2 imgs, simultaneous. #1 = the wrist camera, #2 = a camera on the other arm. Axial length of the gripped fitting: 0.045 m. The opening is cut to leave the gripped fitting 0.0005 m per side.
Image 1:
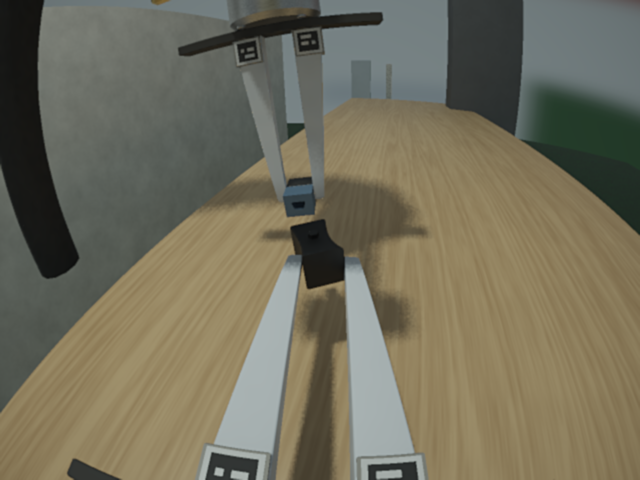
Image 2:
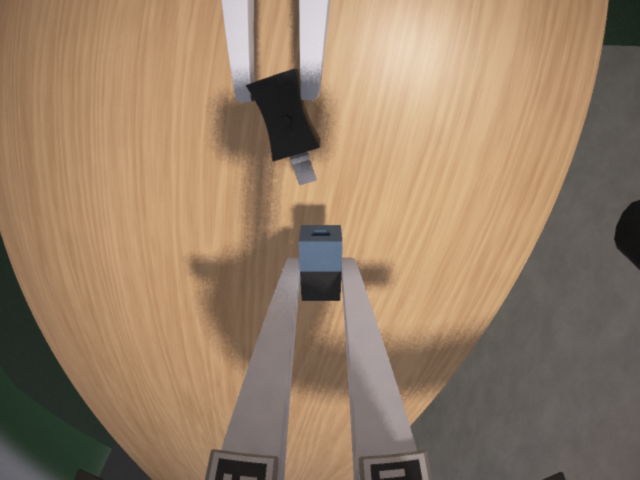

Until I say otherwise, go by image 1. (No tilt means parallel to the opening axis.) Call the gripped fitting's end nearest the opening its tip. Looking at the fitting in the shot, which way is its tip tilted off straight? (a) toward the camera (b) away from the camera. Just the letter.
b
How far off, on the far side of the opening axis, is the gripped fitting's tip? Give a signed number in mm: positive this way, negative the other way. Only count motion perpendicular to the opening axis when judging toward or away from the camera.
1.2
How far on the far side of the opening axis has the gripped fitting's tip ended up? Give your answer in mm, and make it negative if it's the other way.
1.2
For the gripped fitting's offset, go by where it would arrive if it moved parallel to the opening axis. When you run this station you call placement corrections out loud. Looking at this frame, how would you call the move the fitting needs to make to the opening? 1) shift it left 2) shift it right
1
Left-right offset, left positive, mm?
-5.8 mm
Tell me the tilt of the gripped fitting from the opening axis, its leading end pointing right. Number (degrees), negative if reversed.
-15.1
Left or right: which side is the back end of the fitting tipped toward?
Right
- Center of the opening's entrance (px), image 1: [298, 205]
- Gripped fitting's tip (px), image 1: [304, 226]
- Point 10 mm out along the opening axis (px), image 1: [297, 212]
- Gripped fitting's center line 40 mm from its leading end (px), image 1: [321, 263]
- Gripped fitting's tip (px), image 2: [308, 181]
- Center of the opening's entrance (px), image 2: [320, 232]
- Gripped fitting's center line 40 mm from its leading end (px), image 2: [277, 88]
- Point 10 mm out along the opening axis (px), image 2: [320, 211]
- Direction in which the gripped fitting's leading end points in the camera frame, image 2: [0.28, 0.84, 0.47]
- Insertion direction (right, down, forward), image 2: [0.00, 0.88, 0.48]
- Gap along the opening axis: 22.5 mm
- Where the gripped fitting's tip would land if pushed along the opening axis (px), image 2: [309, 229]
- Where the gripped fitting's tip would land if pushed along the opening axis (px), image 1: [307, 209]
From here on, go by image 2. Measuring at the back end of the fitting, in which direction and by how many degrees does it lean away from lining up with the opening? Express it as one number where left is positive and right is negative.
+16.3°
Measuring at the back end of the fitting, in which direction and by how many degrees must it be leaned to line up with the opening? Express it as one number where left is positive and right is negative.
-16.3°
